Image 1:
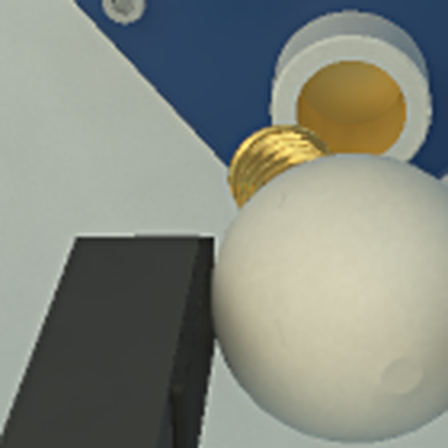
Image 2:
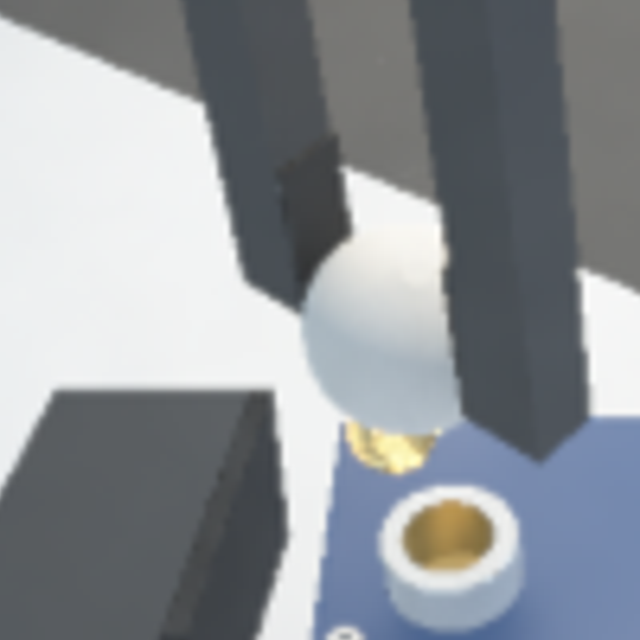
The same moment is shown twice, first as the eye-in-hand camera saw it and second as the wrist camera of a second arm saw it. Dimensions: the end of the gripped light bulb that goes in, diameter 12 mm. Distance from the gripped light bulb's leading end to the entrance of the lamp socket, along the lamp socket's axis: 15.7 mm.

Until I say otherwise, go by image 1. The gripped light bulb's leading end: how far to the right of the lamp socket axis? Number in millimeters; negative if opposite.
-8
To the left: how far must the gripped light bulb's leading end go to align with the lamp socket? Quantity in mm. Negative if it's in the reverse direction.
-8
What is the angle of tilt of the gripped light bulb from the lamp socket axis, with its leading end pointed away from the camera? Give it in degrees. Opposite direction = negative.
-1
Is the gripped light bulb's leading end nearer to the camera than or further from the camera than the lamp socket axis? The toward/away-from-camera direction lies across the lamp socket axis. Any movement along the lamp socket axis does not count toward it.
Further
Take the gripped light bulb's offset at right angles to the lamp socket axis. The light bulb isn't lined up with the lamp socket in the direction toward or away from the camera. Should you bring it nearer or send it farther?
Nearer
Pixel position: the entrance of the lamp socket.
(351, 112)
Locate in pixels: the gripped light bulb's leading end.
(279, 171)
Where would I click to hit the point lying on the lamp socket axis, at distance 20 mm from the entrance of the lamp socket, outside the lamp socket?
(351, 184)
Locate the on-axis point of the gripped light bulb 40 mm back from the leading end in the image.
(398, 370)
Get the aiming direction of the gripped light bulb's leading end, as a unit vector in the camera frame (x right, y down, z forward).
[-0.29, -0.44, 0.85]
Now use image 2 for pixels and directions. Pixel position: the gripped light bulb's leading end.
(391, 436)
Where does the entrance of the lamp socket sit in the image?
(448, 536)
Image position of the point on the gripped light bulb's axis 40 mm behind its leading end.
(416, 275)
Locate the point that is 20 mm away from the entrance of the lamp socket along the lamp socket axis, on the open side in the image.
(432, 440)
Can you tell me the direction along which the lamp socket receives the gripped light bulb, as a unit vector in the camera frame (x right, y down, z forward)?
[0.03, 0.70, 0.71]
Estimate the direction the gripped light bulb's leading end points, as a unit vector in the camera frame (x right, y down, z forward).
[-0.18, 0.52, 0.83]
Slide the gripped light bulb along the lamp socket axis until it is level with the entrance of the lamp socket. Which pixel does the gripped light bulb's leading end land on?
(405, 511)
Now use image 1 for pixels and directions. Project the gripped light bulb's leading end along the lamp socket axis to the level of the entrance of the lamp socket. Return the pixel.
(285, 115)
